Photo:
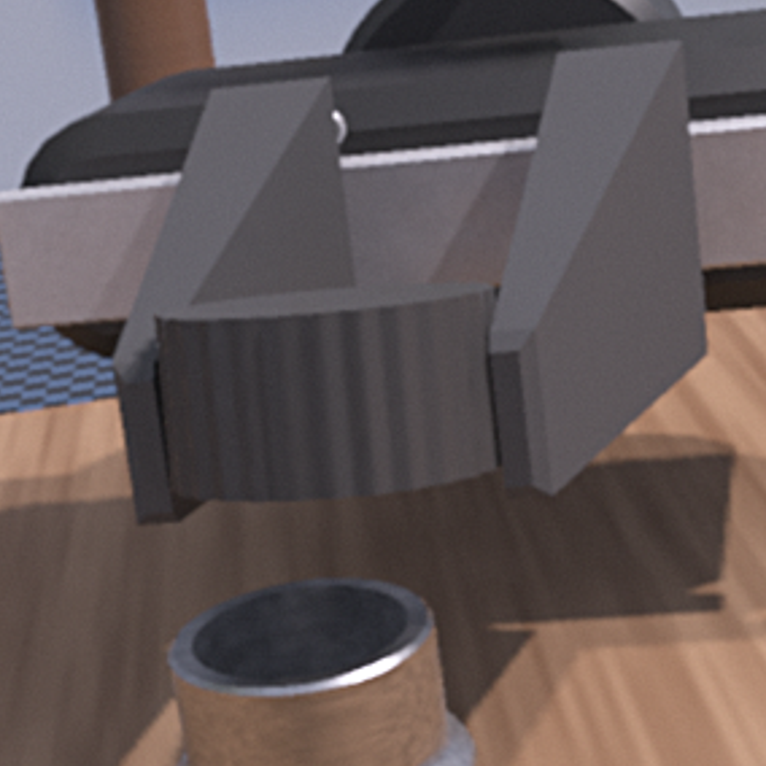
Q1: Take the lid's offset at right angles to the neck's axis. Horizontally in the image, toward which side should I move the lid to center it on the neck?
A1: The left.
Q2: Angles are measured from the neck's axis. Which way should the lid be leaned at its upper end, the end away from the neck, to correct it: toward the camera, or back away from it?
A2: Toward the camera
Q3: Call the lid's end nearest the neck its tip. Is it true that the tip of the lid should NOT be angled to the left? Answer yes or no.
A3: yes
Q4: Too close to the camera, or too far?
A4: Too far.
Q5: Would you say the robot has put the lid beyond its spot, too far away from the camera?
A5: Yes
